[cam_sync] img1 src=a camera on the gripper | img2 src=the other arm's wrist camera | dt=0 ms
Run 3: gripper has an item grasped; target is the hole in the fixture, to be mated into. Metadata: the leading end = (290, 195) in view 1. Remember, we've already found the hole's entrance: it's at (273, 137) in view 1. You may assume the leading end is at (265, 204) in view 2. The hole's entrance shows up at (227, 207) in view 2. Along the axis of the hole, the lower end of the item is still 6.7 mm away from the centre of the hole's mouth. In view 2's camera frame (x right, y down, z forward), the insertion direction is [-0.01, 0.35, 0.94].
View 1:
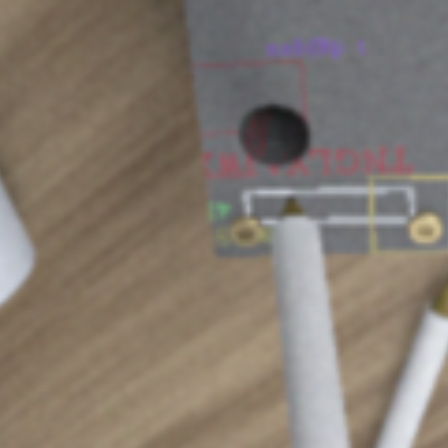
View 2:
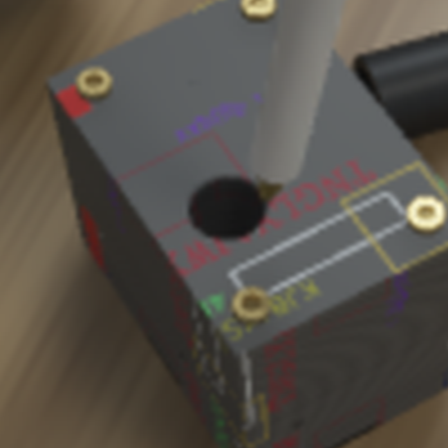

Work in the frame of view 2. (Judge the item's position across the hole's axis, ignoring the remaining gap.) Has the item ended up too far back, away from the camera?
No
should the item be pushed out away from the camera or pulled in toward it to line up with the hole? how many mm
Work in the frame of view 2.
pushed out away from the camera, 5 mm
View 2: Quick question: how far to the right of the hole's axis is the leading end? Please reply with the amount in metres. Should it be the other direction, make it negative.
0.005
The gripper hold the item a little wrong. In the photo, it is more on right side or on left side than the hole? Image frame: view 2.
Right side
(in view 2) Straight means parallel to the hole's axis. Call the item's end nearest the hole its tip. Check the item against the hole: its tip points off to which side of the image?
Left
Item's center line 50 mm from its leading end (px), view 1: (317, 426)
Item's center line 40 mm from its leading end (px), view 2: (310, 18)
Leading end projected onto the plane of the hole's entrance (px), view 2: (266, 232)
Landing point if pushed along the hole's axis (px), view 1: (293, 173)
